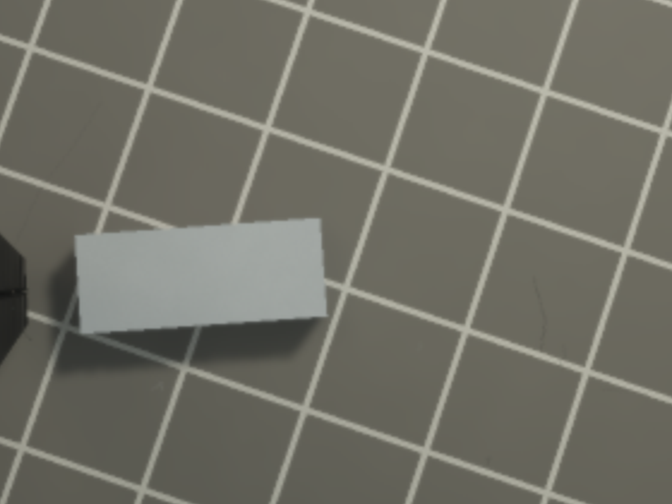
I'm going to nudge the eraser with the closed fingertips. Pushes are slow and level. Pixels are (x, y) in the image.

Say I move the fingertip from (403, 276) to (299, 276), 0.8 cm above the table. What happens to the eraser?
It slides along with almost no turn.
